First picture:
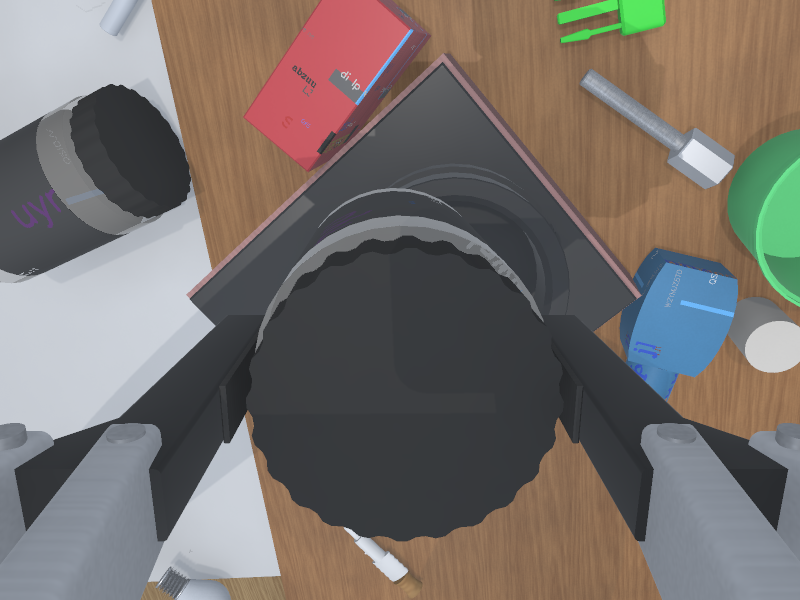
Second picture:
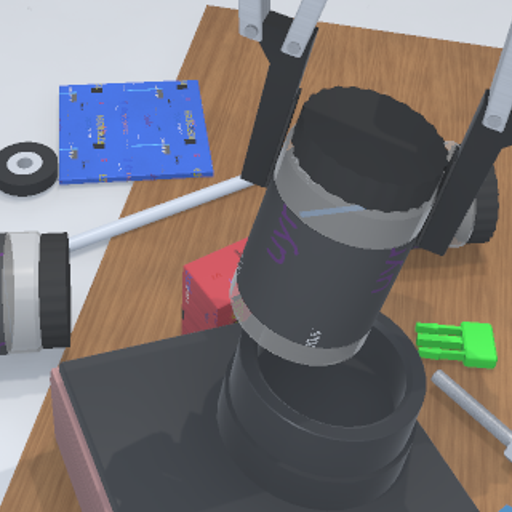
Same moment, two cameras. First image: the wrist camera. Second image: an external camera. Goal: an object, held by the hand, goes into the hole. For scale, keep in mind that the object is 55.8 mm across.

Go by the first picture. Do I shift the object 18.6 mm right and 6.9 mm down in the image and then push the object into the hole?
No. Swing the object's rear end 5° left, pivoting on its leading end. Then make that move, and push it straight in.
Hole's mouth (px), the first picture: (454, 293)
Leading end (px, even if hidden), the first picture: (394, 279)
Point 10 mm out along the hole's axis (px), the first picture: (455, 301)
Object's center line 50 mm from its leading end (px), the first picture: (399, 330)
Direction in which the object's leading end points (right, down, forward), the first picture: [-0.03, -0.27, 0.96]
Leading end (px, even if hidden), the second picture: (297, 310)
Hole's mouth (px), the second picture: (333, 359)
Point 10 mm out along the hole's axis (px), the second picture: (339, 341)
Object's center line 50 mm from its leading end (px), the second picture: (338, 217)
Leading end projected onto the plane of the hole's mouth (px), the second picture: (291, 331)
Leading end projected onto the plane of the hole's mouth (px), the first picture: (397, 271)
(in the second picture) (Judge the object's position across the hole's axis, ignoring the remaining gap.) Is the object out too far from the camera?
Yes
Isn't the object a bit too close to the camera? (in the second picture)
No
